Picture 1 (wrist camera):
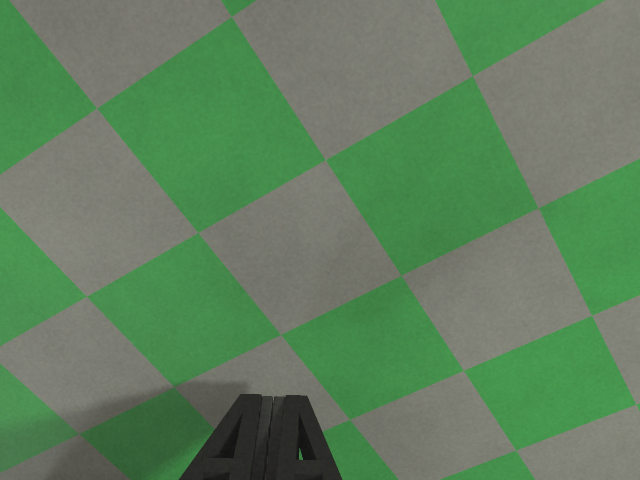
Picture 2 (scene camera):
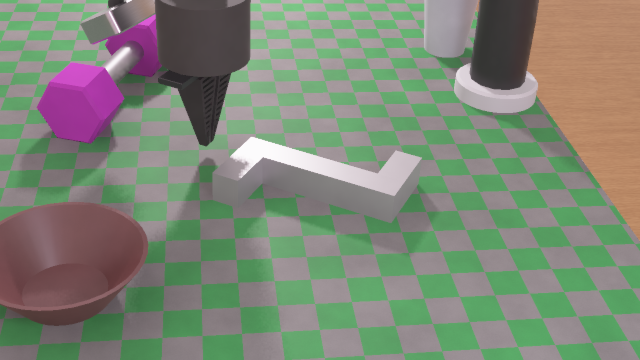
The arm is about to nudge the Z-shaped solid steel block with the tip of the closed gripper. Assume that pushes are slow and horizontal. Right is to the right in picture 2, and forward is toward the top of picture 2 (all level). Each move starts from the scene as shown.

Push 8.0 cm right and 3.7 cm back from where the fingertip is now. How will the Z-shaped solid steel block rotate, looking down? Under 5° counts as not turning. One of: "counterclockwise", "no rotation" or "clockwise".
no rotation

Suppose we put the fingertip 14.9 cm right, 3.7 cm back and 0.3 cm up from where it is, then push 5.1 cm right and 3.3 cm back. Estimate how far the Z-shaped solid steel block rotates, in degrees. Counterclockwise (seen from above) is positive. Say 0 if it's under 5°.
-11

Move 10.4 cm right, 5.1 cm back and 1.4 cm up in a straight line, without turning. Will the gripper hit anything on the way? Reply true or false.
true

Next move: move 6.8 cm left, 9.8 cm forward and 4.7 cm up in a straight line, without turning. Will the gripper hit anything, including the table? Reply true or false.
false

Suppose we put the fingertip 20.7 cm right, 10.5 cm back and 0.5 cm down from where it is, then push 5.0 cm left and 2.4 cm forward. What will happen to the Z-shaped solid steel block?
It slides along with almost no turn.

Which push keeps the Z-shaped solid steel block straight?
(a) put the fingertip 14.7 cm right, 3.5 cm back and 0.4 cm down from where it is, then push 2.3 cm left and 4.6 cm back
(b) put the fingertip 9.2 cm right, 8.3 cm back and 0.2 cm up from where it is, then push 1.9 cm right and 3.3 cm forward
(b)

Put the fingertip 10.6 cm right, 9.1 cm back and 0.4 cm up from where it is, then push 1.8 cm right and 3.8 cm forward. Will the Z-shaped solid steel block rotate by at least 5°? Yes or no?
Yes

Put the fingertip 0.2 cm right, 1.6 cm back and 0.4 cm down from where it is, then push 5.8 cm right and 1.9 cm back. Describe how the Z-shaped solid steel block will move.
It slides along with almost no turn.

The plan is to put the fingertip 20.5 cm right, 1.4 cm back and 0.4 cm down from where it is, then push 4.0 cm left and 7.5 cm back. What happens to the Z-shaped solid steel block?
It slides, and turns clockwise by about 30° (seen from above).

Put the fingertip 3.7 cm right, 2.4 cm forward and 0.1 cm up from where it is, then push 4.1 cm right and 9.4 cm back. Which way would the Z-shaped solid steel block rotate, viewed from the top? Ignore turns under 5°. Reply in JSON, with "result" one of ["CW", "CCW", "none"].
{"result": "CCW"}

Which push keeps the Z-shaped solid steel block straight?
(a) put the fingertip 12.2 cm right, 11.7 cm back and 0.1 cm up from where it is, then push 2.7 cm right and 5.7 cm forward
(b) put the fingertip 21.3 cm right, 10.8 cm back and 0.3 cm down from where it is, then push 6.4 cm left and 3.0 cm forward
(b)

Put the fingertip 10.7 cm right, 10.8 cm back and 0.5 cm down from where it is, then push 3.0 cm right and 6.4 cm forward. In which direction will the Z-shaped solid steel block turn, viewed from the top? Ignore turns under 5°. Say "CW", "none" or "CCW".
CCW

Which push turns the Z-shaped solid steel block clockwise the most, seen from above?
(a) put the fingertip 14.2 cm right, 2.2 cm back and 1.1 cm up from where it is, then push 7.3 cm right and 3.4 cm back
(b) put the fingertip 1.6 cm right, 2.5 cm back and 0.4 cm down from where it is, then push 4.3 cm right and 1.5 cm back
(a)
